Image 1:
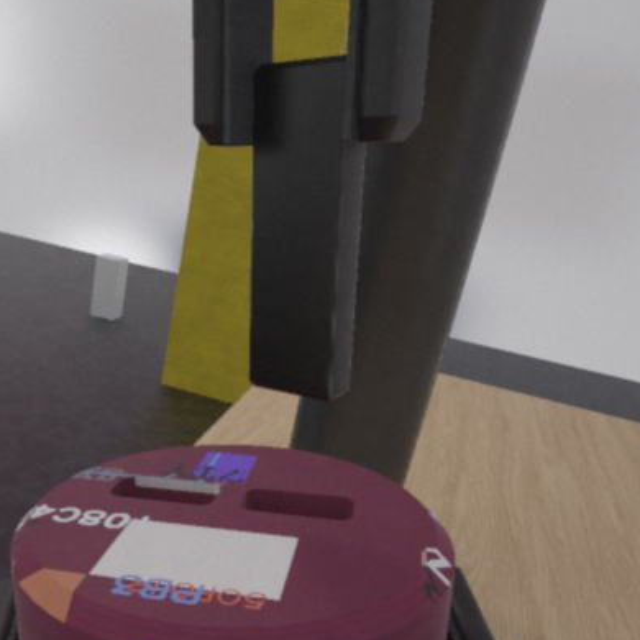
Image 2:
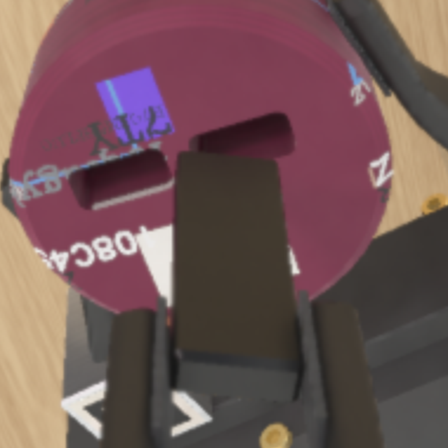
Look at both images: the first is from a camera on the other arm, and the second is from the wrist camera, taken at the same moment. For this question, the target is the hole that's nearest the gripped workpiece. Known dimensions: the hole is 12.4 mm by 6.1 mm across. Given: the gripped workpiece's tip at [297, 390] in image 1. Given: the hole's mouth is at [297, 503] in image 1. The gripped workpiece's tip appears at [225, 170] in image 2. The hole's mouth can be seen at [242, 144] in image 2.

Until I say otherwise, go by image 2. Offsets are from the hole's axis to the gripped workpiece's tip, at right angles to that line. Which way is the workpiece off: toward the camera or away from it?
Toward the camera, 3.9 mm.
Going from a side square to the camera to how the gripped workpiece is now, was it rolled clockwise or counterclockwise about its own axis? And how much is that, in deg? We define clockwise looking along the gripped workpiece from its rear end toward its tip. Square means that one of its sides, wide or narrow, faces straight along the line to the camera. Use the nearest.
10° clockwise
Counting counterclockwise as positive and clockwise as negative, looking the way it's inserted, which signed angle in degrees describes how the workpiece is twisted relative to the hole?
-25°
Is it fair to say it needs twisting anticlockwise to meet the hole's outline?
Yes
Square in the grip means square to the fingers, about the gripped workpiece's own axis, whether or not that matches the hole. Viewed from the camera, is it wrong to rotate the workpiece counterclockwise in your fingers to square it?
No
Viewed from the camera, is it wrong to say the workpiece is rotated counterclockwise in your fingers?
Yes
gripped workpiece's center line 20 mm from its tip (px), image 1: [305, 201]
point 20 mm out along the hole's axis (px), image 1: [305, 325]
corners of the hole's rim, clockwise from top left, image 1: [248, 487], [356, 498], [351, 521], [237, 509]
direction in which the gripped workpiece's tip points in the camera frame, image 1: [0.02, 0.93, 0.36]
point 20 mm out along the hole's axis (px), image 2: [250, 243]
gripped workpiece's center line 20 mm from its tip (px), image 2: [231, 284]
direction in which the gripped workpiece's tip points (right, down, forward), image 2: [0.04, -0.50, 0.87]
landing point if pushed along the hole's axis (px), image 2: [222, 117]
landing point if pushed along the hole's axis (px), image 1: [293, 487]
